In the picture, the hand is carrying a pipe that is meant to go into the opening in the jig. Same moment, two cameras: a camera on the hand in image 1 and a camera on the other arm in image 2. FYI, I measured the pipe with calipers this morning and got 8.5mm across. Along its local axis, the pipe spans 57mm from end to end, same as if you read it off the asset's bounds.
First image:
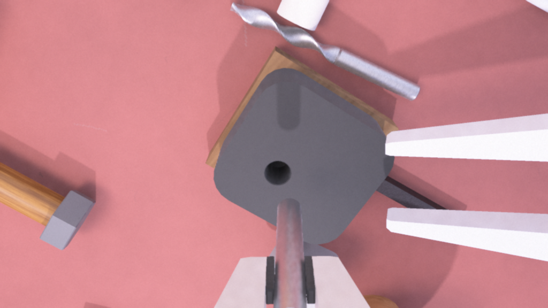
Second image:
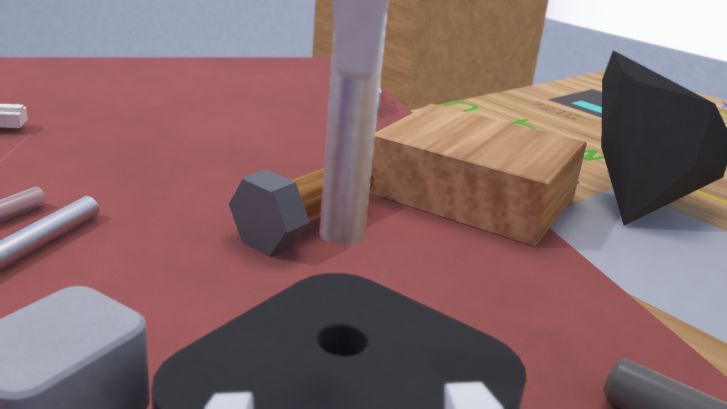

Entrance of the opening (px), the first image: (277, 173)
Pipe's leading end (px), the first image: (289, 208)
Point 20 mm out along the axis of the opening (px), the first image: (277, 195)
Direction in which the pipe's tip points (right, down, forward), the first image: [0.03, -0.38, 0.93]
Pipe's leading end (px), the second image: (342, 234)
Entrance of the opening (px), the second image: (342, 339)
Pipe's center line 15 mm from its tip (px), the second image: (348, 159)
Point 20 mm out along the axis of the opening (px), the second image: (350, 256)
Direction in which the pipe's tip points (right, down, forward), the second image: [-0.09, 0.91, 0.41]
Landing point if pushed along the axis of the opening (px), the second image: (332, 350)
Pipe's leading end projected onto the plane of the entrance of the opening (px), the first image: (287, 176)
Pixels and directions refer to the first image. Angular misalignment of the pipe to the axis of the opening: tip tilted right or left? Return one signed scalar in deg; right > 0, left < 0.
+1
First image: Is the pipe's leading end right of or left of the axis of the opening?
Right
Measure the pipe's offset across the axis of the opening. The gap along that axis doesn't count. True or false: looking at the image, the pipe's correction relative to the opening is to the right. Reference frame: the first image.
False
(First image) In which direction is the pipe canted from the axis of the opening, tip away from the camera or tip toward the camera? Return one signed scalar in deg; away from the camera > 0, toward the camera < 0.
0
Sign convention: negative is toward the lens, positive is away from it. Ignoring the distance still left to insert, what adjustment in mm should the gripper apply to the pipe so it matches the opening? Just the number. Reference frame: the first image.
-1.7
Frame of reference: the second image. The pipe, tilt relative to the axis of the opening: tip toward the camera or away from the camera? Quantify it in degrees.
1° toward
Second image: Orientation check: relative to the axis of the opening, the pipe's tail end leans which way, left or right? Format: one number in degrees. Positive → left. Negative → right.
0
